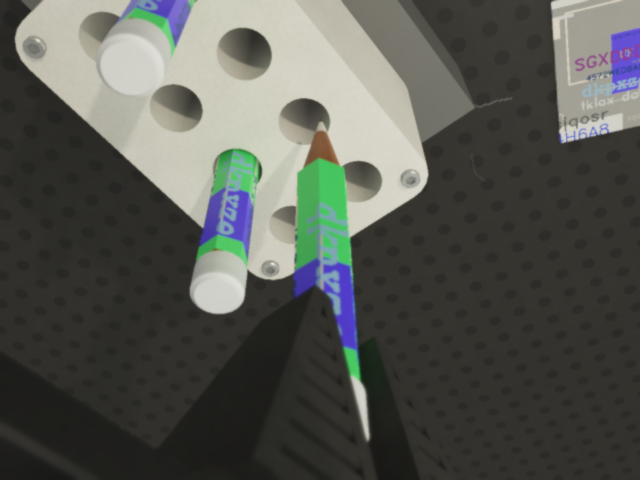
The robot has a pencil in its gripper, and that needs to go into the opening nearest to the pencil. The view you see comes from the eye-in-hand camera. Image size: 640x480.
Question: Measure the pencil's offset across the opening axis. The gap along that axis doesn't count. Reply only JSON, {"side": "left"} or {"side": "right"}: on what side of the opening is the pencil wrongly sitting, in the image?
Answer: {"side": "right"}
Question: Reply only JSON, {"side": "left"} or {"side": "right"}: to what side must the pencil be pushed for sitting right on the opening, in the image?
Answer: {"side": "left"}
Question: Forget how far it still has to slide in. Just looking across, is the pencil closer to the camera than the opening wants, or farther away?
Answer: closer
